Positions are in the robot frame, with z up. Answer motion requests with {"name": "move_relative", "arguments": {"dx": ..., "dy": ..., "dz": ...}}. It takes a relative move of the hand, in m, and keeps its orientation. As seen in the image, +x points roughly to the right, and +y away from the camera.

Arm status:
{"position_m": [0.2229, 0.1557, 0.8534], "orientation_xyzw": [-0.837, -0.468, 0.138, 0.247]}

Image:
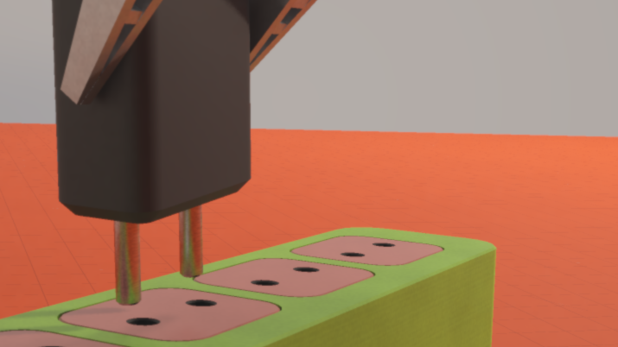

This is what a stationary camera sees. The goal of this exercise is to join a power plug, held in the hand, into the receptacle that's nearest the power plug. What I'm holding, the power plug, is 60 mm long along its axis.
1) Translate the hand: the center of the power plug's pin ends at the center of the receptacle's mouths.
{"name": "move_relative", "arguments": {"dx": 0.0021, "dy": 0.0034, "dz": -0.0050}}
